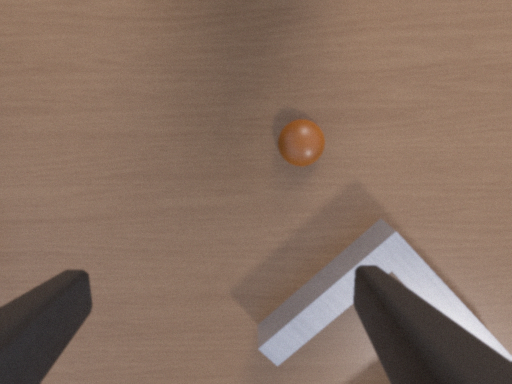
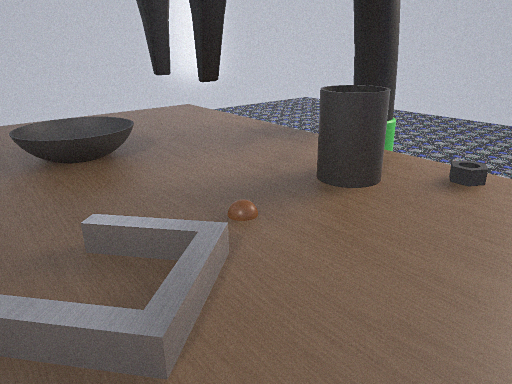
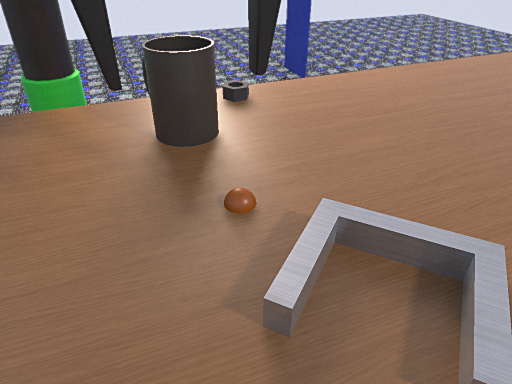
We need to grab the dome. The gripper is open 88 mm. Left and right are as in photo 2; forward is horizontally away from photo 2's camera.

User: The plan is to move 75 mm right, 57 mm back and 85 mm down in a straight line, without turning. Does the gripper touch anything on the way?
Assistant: No
